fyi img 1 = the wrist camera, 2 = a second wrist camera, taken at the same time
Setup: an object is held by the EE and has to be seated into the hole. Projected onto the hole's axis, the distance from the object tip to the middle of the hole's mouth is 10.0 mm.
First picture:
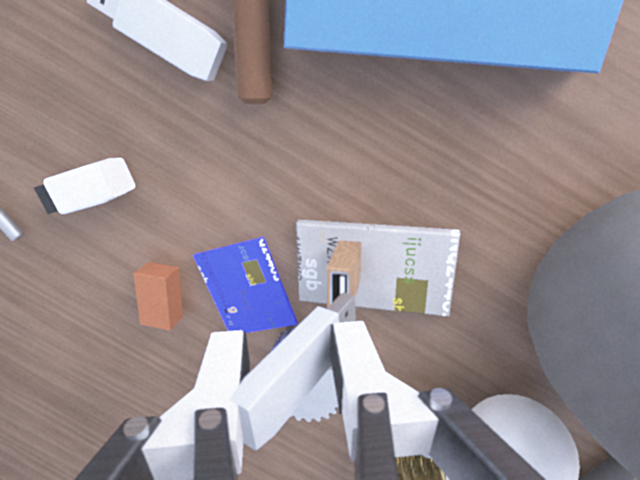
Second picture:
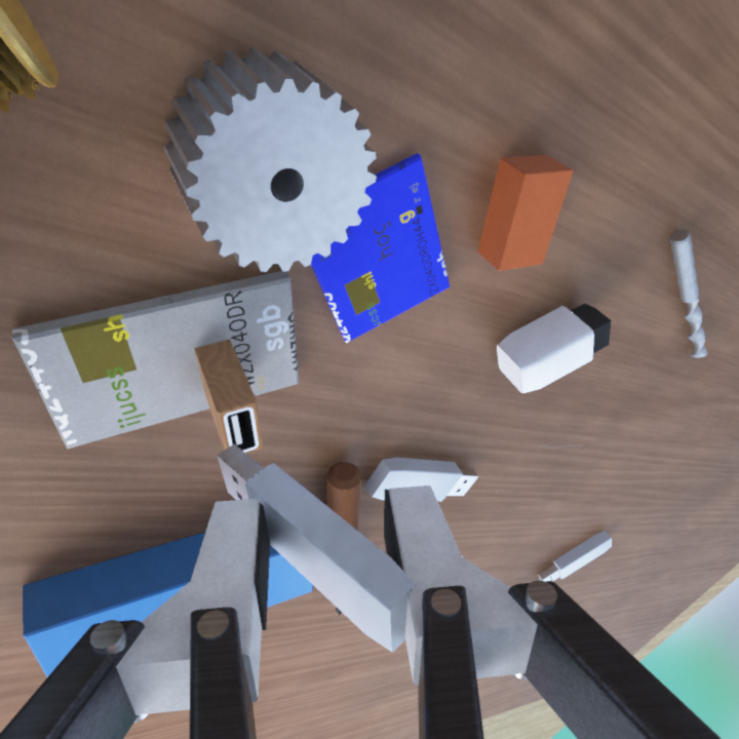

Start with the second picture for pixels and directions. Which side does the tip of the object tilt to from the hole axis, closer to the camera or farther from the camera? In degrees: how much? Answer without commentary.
3° farther

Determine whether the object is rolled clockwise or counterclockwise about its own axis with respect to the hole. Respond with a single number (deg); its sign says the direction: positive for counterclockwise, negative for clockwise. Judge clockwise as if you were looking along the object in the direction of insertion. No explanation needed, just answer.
+1

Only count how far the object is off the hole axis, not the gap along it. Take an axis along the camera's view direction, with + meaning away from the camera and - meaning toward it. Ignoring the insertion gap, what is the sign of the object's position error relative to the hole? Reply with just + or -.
-

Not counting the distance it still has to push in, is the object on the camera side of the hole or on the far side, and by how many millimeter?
On the camera side, 1 mm.

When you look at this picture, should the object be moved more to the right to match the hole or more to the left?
right

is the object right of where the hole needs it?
no

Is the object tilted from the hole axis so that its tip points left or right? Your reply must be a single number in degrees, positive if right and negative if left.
-22

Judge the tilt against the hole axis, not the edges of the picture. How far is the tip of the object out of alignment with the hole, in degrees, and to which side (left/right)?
22 degrees, left

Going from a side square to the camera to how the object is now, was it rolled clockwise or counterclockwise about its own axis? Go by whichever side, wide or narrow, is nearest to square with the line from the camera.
clockwise

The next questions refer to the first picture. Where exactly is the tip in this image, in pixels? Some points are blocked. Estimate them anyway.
(349, 308)

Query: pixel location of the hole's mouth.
(339, 290)

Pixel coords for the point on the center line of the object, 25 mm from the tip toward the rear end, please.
(304, 357)

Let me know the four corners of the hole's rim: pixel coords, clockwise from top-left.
(332, 273), (347, 274), (346, 306), (332, 305)

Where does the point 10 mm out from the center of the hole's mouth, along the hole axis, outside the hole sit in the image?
(334, 305)

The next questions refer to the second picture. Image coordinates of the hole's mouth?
(241, 431)

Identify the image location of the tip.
(230, 468)

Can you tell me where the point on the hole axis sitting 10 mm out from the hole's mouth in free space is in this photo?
(253, 462)

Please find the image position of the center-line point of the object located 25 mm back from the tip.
(306, 534)

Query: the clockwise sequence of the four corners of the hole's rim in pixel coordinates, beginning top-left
(226, 415), (249, 409), (255, 446), (234, 452)

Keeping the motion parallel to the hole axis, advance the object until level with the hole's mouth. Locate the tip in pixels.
(219, 436)

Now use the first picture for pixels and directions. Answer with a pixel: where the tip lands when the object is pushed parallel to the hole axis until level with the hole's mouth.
(354, 293)
